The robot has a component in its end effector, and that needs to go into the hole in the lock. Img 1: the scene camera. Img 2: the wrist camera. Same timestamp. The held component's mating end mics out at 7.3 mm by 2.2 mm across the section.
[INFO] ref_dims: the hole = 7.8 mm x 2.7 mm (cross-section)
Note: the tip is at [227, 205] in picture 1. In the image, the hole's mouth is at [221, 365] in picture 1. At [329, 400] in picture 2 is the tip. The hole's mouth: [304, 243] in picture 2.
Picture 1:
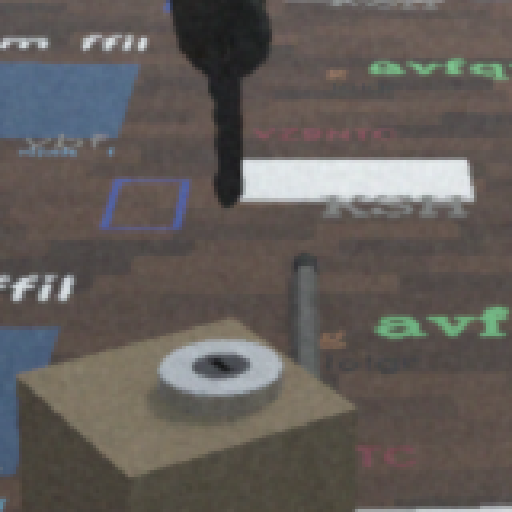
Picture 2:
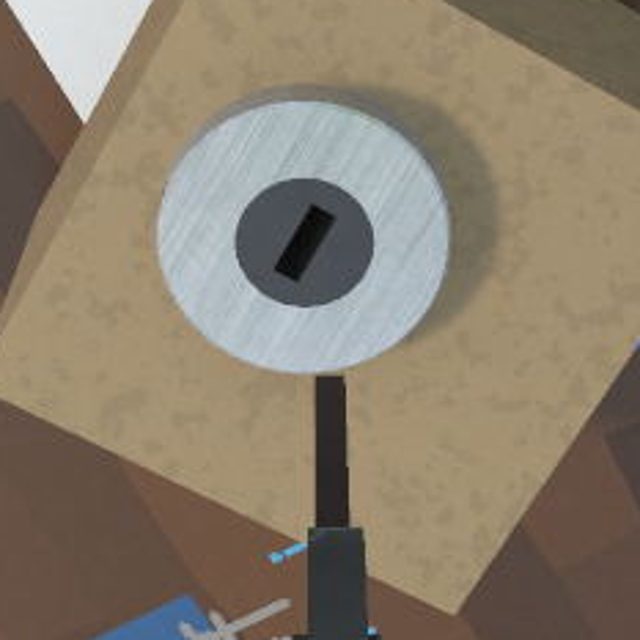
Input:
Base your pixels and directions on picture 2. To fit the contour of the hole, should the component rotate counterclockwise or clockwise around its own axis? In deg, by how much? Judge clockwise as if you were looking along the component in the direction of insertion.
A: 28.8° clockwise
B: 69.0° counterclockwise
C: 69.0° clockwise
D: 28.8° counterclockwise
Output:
A
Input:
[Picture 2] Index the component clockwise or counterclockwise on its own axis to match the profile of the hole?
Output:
Clockwise
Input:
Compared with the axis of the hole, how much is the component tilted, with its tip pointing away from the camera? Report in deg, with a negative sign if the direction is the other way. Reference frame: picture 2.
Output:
-0.7
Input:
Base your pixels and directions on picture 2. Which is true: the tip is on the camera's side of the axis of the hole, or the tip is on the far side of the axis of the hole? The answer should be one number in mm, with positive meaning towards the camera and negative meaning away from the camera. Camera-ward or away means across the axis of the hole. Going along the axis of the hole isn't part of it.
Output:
3.8
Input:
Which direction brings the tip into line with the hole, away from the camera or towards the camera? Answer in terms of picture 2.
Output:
Away
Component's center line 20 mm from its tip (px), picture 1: [225, 121]
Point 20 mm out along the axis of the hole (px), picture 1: [220, 286]
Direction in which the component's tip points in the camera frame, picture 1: [-0.05, 0.94, 0.33]
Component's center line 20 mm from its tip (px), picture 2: [331, 535]
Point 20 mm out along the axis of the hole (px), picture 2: [301, 329]
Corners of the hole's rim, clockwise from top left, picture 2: [312, 203], [337, 216], [297, 282], [272, 269]
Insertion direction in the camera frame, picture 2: [-0.04, -0.41, 0.91]
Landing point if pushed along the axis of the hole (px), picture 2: [330, 206]
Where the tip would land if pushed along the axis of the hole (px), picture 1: [229, 373]
